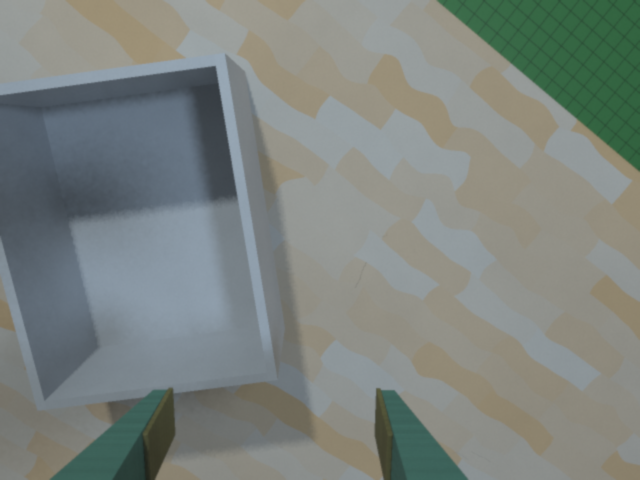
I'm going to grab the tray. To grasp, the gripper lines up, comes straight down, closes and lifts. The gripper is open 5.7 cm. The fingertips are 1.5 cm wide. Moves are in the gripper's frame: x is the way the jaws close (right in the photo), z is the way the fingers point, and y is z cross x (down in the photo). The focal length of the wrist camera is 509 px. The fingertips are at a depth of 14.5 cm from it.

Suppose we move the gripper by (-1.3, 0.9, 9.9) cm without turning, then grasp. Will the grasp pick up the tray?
Yes.

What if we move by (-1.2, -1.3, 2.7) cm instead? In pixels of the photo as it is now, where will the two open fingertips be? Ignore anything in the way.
(158, 330) and (330, 331)
